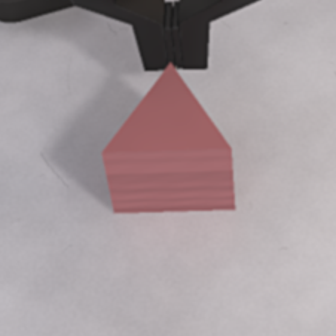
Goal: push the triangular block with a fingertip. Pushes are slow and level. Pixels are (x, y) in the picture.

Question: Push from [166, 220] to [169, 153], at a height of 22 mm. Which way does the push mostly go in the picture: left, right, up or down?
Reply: up

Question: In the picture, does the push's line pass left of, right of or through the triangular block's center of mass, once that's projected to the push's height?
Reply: Through it

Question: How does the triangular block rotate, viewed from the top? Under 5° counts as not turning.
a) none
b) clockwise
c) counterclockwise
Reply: a
